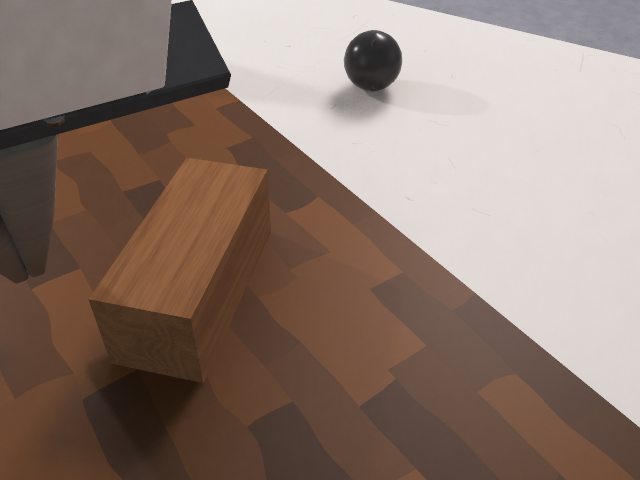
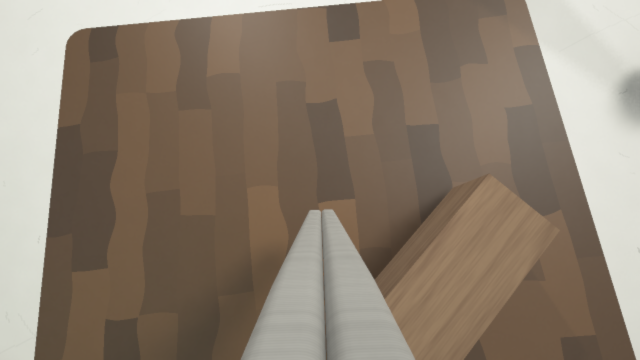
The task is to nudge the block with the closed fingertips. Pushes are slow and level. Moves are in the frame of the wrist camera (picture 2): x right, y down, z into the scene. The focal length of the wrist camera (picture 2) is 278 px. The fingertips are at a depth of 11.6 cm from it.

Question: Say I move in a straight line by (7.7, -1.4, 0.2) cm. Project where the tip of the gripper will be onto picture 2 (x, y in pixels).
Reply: (502, 188)

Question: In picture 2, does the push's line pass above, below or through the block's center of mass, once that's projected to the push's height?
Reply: Above it

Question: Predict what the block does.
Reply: It slides, and turns clockwise by about 25° (seen from above).
